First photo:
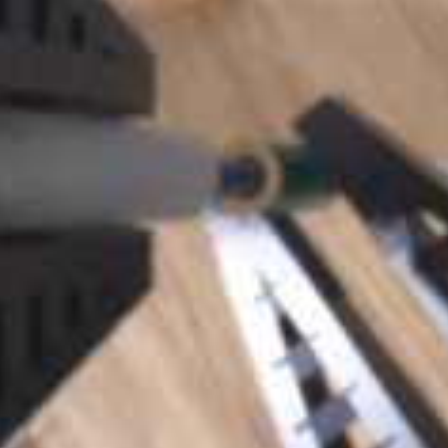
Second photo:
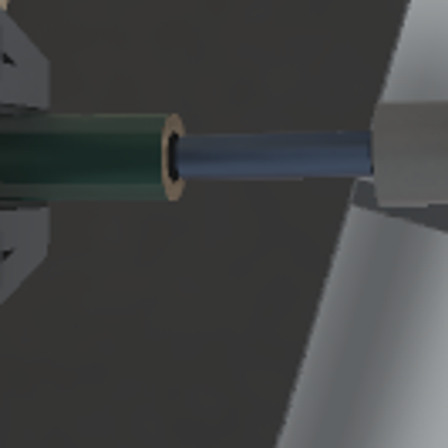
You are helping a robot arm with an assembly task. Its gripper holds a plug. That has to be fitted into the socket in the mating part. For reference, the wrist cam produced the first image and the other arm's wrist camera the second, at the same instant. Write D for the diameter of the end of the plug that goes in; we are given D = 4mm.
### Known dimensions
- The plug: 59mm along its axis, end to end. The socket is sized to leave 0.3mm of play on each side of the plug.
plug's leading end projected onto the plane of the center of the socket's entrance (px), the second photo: (173, 157)
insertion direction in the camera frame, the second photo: [-0.97, 0.00, 0.22]
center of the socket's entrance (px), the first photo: (244, 177)
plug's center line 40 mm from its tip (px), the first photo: (64, 171)
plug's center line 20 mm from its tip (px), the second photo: (402, 153)
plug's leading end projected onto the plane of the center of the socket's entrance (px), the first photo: (244, 177)
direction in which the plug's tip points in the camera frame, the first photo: [0.27, 0.02, 0.96]

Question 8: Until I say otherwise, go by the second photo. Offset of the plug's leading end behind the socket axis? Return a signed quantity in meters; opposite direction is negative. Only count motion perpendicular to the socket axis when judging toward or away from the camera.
0.0000

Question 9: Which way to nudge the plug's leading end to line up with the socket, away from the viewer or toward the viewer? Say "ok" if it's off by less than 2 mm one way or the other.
ok
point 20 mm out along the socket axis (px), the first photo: (171, 176)
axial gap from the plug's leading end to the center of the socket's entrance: 0.0002 m
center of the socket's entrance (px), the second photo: (173, 157)
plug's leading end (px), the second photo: (175, 157)
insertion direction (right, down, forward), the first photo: [0.24, 0.01, 0.97]
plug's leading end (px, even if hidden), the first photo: (243, 177)
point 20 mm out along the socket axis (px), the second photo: (400, 156)

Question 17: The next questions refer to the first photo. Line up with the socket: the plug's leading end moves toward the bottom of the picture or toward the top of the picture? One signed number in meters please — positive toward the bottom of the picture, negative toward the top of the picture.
0.0000
